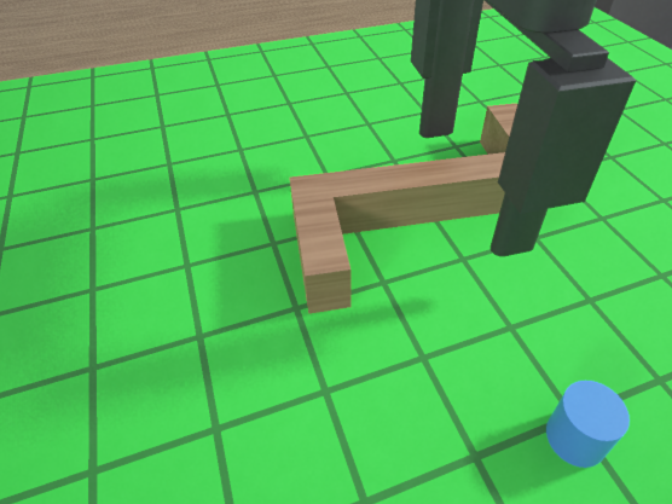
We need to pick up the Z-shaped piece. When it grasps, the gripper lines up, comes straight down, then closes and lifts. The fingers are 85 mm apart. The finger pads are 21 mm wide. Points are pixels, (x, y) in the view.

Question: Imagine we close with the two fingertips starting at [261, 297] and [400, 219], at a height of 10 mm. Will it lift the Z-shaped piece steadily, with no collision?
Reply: No.
